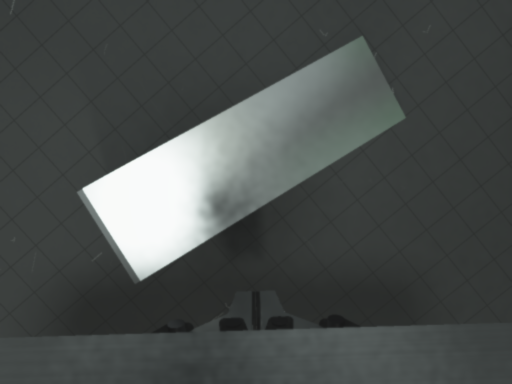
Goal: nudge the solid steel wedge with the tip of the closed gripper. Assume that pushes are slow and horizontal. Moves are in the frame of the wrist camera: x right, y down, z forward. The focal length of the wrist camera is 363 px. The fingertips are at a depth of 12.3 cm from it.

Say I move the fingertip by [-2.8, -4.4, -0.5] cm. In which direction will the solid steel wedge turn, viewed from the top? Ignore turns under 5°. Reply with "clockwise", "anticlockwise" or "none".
clockwise

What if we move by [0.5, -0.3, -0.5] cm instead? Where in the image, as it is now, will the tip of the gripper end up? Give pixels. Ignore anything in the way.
[272, 306]

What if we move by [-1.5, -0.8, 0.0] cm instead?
[211, 287]
